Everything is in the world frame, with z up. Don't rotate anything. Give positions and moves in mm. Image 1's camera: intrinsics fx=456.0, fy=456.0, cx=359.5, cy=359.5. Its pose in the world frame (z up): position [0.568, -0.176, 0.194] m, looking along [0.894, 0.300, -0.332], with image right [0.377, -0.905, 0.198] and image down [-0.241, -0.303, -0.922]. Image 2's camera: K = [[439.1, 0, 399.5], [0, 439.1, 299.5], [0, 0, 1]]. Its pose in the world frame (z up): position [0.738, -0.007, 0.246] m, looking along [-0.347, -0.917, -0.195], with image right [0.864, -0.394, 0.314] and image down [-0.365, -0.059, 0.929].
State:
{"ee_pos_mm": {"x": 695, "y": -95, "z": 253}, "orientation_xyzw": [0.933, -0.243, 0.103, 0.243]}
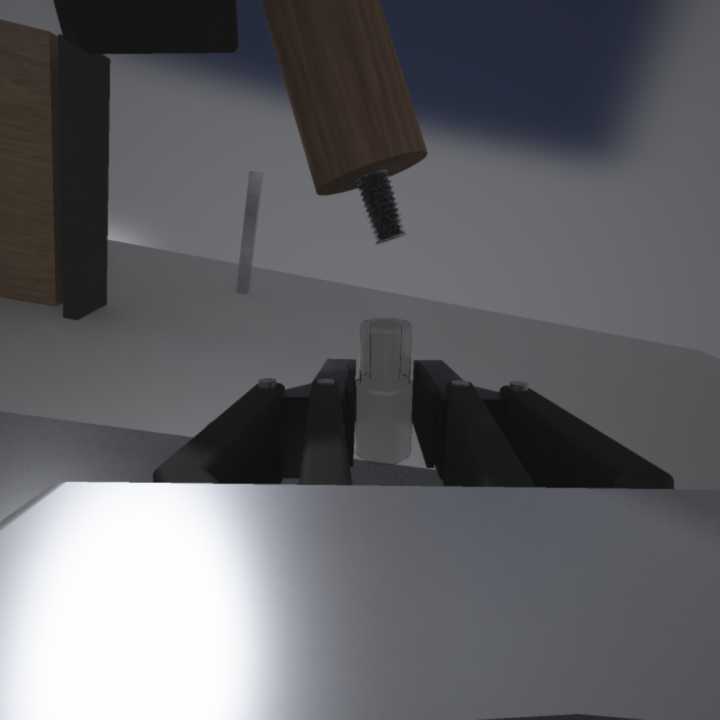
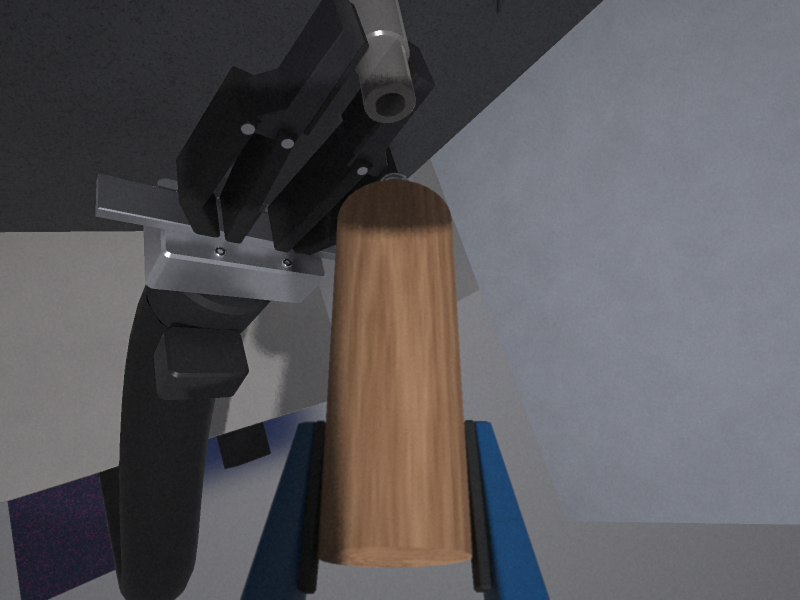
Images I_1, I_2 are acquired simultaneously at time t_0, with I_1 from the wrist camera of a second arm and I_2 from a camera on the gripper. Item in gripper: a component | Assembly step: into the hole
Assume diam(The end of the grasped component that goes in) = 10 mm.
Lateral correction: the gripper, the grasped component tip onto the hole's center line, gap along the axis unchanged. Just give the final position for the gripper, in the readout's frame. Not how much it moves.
{"x": 700, "y": -92, "z": 253}
